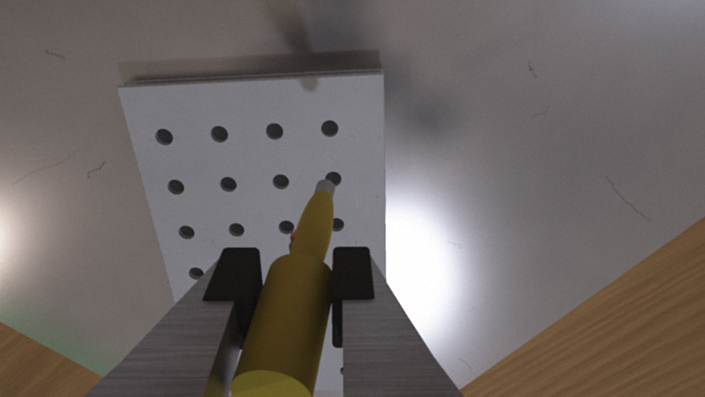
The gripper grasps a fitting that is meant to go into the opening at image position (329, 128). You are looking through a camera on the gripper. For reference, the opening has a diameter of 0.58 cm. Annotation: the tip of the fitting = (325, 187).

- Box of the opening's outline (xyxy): [321, 120, 338, 137]

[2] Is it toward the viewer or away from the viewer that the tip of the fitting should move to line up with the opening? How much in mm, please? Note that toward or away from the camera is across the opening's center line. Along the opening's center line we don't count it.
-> 7.9 mm toward
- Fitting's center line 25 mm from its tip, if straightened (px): (322, 231)

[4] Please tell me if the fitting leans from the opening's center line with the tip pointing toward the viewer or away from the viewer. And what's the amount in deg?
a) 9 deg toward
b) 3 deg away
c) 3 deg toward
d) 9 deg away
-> a

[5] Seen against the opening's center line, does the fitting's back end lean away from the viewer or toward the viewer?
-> Away
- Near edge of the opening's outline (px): (330, 120)
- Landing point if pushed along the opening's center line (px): (328, 150)
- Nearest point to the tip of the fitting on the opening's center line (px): (327, 161)
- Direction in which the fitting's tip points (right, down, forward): [0.10, -0.57, 0.82]

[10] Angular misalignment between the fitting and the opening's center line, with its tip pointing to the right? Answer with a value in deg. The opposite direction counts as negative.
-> 6

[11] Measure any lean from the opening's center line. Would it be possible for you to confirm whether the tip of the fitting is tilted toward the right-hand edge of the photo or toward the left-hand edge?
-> It is tilted toward the right-hand edge.
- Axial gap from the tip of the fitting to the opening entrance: 29.1 mm
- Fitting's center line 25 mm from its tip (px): (310, 243)
